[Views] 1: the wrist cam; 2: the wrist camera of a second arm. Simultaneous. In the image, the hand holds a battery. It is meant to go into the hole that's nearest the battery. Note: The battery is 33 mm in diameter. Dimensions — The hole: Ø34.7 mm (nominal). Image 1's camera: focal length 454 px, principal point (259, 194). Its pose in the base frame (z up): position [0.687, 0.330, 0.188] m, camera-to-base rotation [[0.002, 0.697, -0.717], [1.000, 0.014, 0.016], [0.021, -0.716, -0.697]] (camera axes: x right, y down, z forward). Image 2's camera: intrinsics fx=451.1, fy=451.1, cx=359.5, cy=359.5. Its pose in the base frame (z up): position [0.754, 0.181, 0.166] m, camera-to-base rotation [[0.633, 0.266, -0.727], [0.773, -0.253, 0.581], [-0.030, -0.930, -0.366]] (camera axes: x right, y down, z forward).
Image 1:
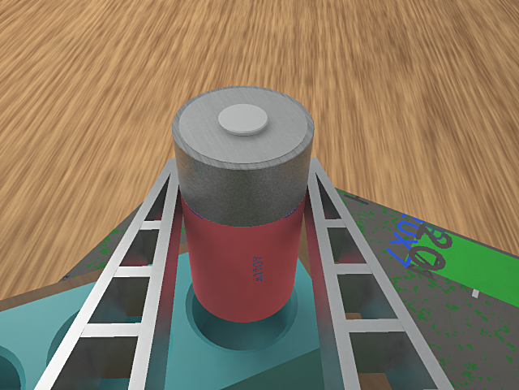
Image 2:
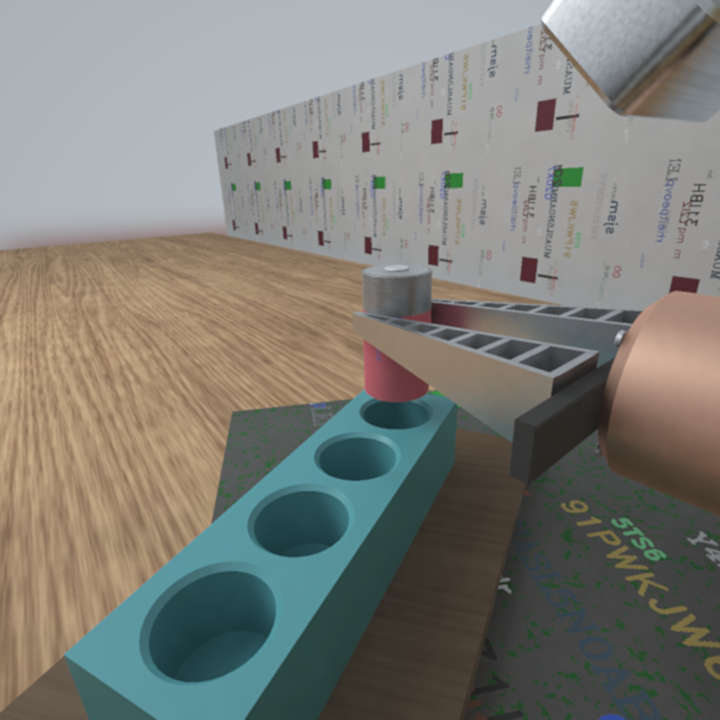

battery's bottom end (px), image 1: (243, 277)
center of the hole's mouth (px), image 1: (241, 300)
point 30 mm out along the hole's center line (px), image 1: (241, 244)
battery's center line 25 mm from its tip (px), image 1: (243, 226)
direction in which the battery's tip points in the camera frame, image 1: [-0.02, 0.72, 0.70]
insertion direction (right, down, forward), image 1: [-0.02, 0.72, 0.70]
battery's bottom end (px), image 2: (396, 388)
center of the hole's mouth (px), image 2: (396, 411)
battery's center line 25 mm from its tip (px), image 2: (396, 342)
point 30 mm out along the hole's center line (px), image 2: (396, 357)
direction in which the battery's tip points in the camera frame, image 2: [0.03, 0.93, 0.36]
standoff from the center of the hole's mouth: 12.9 mm
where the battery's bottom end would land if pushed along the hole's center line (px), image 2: (396, 410)
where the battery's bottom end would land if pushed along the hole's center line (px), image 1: (243, 299)

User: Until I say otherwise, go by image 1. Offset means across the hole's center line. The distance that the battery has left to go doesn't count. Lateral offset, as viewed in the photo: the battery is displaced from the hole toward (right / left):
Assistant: Right

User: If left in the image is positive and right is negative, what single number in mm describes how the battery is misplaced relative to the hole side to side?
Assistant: -0.6 mm
